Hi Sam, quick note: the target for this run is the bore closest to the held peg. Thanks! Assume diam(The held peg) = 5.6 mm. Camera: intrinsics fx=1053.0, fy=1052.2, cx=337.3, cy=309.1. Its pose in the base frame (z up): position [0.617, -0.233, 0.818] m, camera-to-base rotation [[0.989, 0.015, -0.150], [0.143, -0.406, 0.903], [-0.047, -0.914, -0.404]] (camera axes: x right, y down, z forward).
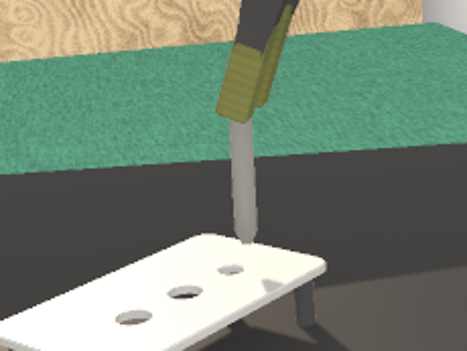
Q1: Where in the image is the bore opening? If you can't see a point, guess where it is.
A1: (231, 269)
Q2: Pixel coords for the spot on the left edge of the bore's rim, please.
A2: (219, 270)
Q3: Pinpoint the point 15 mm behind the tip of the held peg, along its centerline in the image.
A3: (243, 183)
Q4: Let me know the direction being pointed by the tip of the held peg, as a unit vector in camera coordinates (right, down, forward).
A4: [0.05, 1.00, 0.07]
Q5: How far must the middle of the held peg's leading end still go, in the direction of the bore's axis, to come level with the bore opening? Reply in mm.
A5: 5.7 mm
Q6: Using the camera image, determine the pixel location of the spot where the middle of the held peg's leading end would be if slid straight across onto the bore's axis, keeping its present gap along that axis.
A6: (229, 247)
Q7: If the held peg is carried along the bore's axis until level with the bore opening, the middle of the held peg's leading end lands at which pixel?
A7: (248, 265)
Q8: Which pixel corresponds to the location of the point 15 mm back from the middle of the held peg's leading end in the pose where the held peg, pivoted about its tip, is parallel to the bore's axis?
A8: (241, 186)
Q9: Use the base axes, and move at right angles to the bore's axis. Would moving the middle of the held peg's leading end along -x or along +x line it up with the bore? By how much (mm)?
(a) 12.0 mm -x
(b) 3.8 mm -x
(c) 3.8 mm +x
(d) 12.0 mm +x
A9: b
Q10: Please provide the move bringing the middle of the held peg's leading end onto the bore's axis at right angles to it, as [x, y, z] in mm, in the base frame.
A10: [-3.8, -2.5, 0.0]
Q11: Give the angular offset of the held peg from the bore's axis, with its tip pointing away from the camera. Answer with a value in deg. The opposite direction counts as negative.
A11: -20
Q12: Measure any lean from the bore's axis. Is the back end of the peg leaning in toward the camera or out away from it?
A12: away
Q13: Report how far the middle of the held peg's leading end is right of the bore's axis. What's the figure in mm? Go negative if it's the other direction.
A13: 4.3
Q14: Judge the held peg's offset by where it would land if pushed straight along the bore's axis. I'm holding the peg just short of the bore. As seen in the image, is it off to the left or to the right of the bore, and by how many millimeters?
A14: To the right, 4.3 mm
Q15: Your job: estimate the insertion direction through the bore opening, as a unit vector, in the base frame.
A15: [0.00, 0.00, -1.00]
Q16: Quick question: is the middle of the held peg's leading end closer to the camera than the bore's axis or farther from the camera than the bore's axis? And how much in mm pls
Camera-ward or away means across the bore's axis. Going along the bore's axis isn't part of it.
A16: 1.4 mm farther
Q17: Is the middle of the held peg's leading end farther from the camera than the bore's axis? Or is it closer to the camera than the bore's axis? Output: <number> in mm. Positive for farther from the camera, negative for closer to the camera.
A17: 1.4
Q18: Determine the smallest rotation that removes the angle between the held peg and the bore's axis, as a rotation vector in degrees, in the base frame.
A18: [20, 3, 0]
